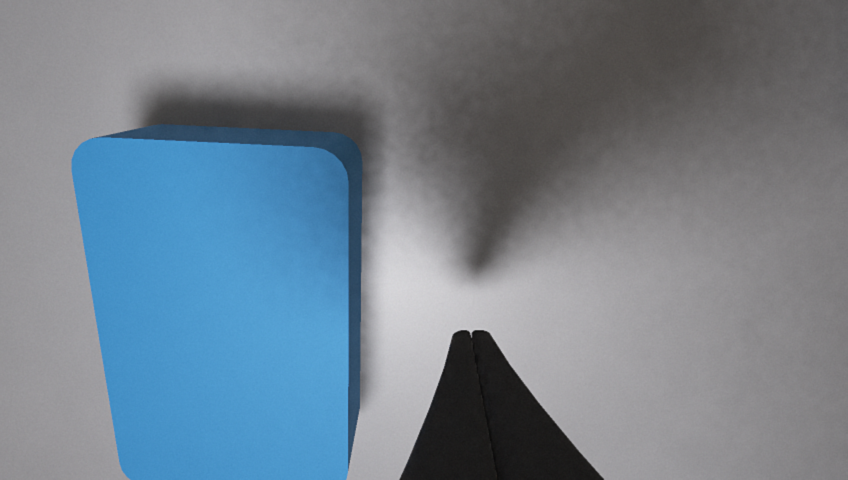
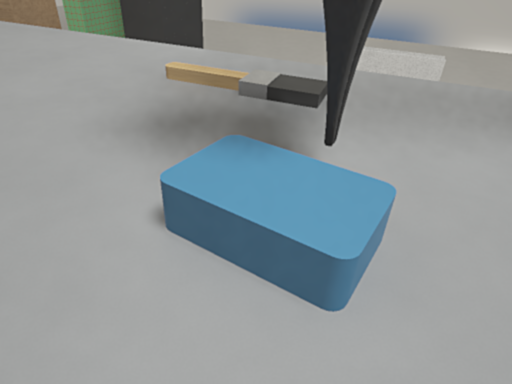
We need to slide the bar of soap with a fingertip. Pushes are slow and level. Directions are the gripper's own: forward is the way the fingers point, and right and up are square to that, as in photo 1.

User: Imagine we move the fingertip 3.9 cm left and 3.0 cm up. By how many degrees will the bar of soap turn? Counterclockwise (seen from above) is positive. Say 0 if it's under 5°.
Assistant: 18

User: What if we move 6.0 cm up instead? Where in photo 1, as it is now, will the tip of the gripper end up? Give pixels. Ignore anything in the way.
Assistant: [472, 75]

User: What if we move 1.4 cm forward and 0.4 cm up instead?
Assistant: [466, 297]
